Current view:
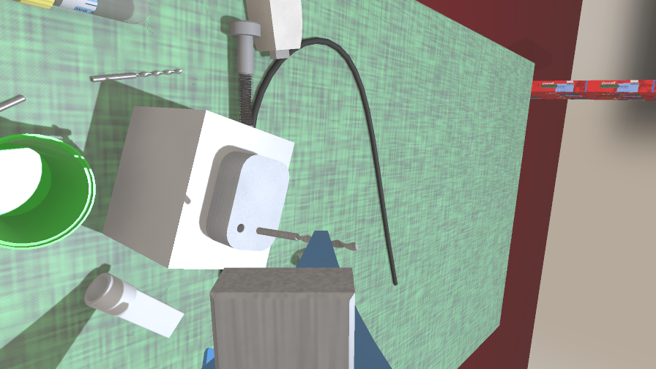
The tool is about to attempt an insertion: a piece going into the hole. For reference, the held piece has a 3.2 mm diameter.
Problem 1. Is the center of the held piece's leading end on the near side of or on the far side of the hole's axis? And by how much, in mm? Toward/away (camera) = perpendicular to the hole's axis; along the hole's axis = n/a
Near side, 10.7 mm
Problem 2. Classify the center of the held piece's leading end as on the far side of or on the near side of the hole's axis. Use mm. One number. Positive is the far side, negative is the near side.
-10.7
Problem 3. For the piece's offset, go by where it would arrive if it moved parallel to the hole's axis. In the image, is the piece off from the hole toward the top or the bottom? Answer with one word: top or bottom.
top
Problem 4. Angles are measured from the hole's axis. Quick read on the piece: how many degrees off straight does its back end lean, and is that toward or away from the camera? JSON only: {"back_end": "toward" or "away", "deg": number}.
{"back_end": "toward", "deg": 3}
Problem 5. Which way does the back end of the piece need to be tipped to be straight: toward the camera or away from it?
The back end needs to be tipped away from the camera.
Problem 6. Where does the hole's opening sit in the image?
(240, 228)
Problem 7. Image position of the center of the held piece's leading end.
(258, 230)
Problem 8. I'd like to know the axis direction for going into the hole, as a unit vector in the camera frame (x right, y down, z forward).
[-0.76, -0.15, 0.63]
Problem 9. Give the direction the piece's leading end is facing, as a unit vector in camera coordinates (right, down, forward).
[-0.76, -0.04, 0.65]
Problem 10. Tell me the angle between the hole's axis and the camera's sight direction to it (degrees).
41 degrees
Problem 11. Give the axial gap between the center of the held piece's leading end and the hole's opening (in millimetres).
24.8 mm
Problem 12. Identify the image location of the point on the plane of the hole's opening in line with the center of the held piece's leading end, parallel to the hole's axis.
(226, 220)
